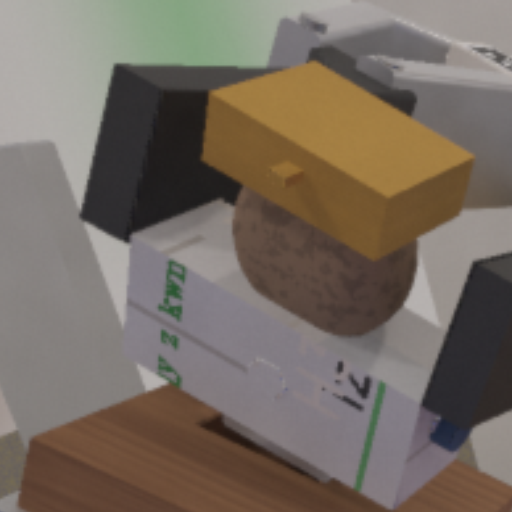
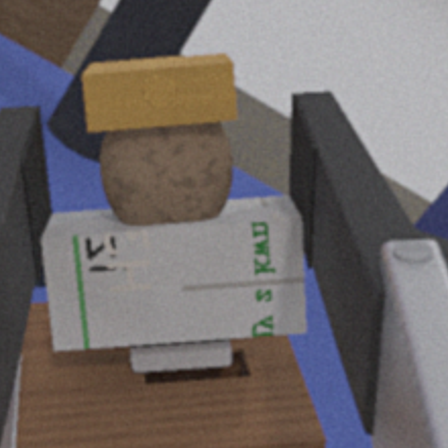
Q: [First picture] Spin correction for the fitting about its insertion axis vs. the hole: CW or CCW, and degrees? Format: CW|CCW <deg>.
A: CCW 5
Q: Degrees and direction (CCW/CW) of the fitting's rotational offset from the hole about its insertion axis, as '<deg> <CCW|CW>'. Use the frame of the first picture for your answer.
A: 5 CW
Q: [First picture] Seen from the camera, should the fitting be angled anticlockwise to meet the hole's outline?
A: Yes
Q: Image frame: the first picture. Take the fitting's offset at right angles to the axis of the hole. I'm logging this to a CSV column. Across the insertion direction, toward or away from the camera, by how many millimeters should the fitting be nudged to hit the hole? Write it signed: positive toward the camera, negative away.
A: -1.0
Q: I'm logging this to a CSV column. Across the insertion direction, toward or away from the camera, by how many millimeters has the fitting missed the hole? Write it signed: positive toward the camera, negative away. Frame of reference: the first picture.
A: 1.0
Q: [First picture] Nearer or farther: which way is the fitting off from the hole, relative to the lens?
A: Nearer
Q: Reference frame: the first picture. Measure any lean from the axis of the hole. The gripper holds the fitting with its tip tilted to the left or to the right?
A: The tip is tilted to the right.
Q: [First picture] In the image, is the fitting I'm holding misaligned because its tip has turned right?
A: Yes
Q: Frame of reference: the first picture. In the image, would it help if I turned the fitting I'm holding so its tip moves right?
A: No
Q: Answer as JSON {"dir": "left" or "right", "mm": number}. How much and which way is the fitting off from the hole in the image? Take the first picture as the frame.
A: {"dir": "right", "mm": 2.2}
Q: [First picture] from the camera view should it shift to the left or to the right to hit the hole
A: to the left
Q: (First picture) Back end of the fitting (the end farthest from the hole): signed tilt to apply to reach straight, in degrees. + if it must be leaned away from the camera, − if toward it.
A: 14°
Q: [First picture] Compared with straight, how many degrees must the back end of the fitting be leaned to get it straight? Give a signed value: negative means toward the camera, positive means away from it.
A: +14°
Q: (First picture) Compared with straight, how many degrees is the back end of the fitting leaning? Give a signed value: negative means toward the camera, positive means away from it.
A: -14°
